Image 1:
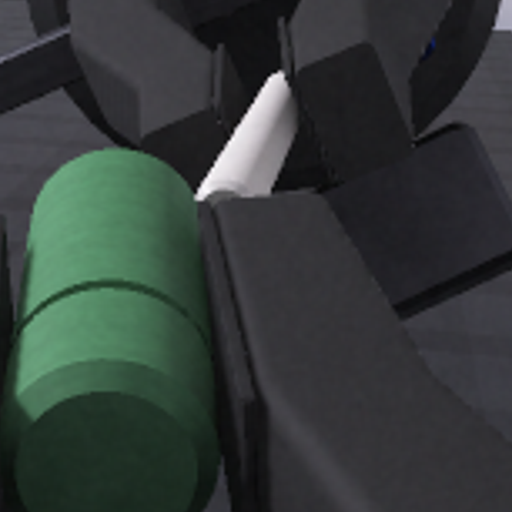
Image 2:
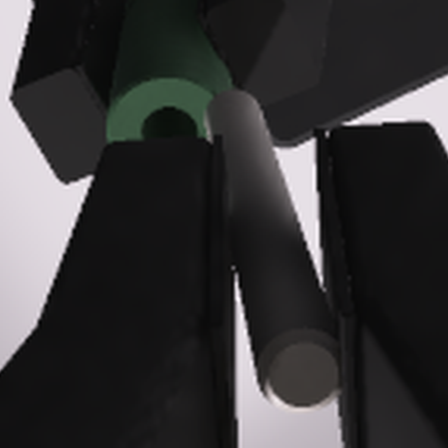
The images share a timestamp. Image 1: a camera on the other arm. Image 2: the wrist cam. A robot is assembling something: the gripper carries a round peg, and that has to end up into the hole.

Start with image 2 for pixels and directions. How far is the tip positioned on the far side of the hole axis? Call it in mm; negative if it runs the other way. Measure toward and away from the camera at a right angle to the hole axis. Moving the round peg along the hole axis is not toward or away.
-6
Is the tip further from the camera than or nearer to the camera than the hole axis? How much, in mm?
6 mm nearer
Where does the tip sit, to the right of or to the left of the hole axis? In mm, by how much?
6 mm right
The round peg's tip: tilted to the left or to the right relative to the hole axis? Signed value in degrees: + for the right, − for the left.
-3.4
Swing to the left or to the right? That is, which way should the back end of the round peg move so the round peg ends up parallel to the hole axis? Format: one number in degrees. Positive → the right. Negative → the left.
-3.4
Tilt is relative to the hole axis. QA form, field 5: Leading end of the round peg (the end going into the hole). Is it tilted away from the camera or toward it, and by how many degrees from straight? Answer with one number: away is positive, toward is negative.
12.0°
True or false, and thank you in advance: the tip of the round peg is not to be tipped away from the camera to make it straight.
True
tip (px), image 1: (223, 213)
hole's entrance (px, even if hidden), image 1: (116, 227)
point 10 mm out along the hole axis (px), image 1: (118, 179)
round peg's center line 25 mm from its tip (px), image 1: (256, 152)
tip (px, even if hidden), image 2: (232, 115)
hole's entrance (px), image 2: (169, 132)
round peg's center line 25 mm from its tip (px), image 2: (254, 196)
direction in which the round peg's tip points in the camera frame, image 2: [-0.12, -0.31, 0.94]
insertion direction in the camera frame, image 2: [-0.04, -0.50, 0.87]
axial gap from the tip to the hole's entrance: 8 mm
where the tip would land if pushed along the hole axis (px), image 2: (233, 79)
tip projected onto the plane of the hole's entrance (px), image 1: (228, 253)
